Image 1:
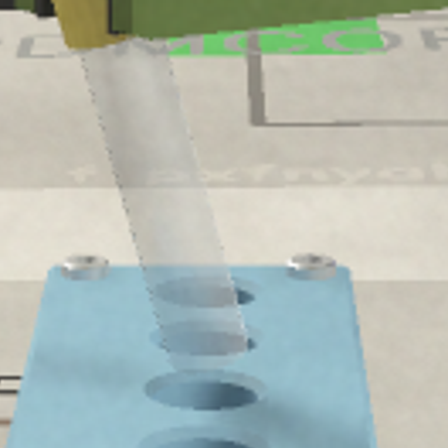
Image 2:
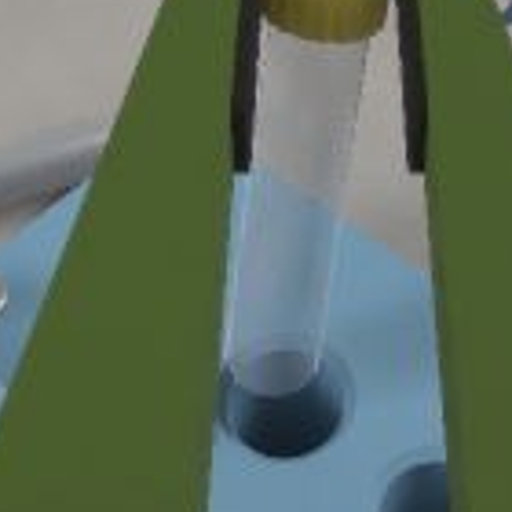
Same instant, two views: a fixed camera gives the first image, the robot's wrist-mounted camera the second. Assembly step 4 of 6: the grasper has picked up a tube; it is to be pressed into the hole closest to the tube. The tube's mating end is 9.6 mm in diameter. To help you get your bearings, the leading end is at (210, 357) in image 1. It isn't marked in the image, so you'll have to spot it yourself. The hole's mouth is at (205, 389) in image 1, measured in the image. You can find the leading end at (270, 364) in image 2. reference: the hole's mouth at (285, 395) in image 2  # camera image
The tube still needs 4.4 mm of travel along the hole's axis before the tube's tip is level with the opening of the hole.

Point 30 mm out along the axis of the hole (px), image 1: (206, 141)
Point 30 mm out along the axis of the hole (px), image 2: (279, 195)
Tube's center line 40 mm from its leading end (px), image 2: (320, 17)
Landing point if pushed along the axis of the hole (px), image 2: (271, 390)
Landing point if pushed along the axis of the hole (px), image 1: (210, 393)
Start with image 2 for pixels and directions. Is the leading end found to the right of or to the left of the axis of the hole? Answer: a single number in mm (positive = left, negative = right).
1
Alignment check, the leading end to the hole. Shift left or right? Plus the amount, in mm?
Right, 1 mm
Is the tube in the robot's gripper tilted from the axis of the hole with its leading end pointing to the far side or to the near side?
Near side
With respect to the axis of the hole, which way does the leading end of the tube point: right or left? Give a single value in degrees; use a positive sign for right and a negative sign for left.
-8
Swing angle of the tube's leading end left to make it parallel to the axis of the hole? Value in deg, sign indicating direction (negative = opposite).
-8
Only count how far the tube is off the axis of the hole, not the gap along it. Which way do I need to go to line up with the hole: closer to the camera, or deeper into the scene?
Closer to the camera.
